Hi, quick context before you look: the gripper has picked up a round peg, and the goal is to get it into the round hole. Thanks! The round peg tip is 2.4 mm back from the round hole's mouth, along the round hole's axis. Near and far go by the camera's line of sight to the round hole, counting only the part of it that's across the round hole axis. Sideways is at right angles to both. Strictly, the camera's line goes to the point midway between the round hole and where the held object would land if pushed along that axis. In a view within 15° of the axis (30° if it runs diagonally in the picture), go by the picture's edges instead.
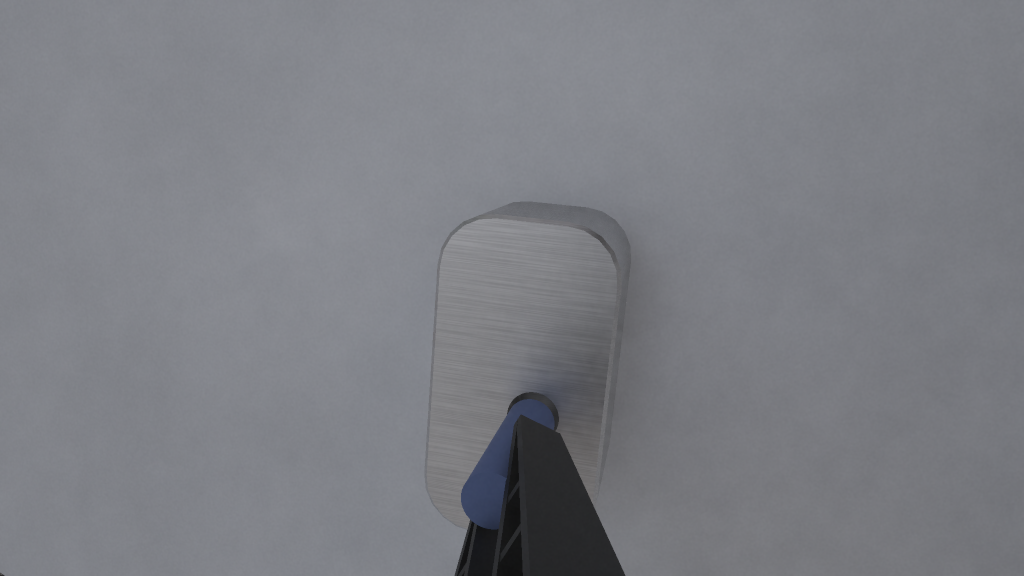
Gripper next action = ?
It's lined up and straight, so slide it straight in.
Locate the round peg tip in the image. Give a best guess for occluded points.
[530, 421]
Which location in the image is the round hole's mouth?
[532, 417]
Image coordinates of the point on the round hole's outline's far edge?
[521, 438]
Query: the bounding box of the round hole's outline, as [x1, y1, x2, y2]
[507, 392, 558, 442]
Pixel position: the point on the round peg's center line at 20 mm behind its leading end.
[509, 463]
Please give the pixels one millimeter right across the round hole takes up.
5.0
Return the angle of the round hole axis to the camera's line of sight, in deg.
23.1
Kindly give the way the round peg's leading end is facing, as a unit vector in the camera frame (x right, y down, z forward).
[0.21, -0.19, 0.96]
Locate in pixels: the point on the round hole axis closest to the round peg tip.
[530, 421]
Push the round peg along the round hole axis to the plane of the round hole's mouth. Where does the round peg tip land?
[533, 417]
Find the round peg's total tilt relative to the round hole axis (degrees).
0.0
